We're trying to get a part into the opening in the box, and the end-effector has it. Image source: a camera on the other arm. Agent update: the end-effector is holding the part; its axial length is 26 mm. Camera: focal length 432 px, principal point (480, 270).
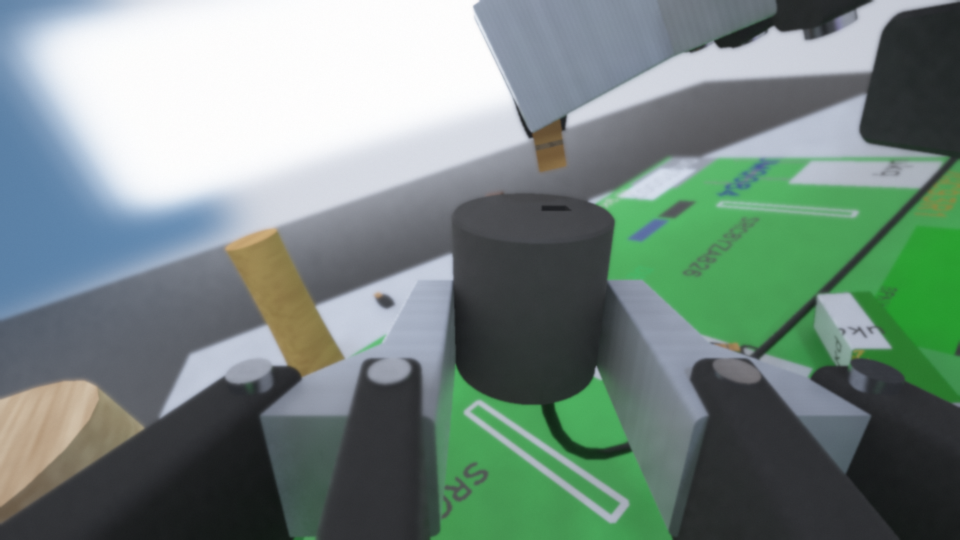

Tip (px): (551, 167)
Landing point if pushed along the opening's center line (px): (548, 208)
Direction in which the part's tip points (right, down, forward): [0.23, 0.88, 0.41]
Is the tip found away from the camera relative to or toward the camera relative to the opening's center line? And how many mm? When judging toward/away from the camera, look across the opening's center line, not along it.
0.2 mm toward
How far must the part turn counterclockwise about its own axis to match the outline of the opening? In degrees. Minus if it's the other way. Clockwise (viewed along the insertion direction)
0
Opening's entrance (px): (555, 208)
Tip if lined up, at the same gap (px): (558, 167)
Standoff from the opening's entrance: 7.0 mm
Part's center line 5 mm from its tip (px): (546, 138)
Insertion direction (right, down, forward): [0.00, 0.91, 0.41]
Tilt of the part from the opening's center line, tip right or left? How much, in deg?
13° right
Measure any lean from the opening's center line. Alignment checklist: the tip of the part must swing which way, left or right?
left
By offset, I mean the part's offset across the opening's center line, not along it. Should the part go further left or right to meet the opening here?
right
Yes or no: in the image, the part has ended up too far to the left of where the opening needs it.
Yes
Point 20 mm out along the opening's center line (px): (564, 84)
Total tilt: 13°
